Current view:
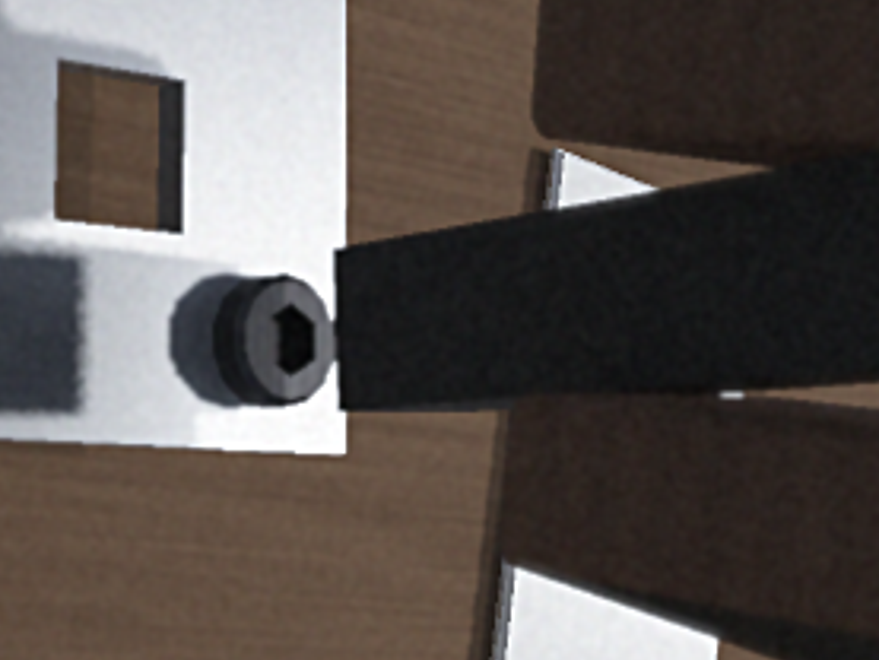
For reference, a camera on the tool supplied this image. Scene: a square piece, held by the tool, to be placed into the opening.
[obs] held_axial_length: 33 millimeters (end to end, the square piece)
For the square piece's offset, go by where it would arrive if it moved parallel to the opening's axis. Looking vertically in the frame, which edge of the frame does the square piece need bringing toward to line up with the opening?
The top edge
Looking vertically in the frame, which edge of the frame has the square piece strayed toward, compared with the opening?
The bottom edge
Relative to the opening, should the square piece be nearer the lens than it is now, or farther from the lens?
Nearer
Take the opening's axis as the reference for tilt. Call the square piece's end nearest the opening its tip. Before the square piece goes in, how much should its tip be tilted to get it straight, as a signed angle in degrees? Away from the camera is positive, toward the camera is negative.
-4°
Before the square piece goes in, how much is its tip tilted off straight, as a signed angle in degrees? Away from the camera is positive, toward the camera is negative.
+4°
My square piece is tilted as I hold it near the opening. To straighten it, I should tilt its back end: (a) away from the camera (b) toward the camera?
a
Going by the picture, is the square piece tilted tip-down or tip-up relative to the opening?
tip-down
